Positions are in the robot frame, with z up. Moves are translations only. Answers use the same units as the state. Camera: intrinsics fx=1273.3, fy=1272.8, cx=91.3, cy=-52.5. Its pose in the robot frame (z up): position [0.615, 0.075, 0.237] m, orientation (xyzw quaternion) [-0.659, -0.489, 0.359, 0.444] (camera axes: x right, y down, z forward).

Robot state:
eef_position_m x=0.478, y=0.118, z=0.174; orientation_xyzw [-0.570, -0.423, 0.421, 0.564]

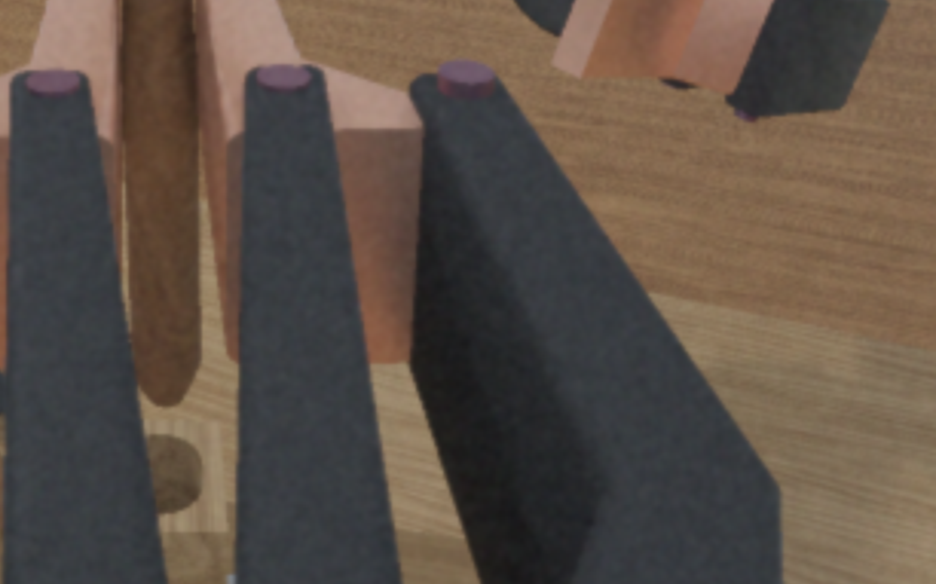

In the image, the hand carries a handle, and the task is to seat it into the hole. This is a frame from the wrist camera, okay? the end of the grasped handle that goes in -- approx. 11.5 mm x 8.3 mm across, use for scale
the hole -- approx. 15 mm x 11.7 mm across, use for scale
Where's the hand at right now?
x=0.478, y=0.118, z=0.174
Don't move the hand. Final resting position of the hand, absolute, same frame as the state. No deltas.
x=0.478, y=0.118, z=0.174
